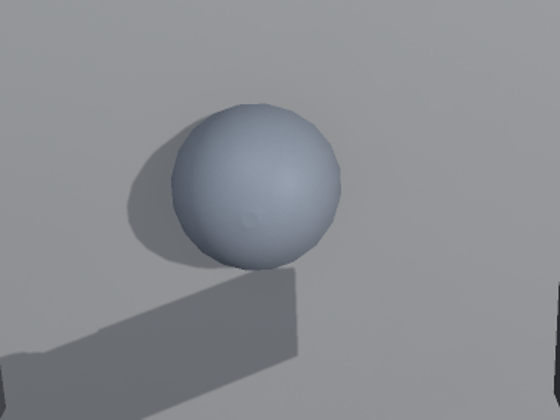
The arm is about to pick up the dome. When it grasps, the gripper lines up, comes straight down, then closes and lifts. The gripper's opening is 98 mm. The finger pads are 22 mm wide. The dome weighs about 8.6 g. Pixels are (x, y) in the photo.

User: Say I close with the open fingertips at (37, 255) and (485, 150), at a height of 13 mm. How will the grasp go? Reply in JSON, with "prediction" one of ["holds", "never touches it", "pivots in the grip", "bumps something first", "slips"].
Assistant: {"prediction": "slips"}
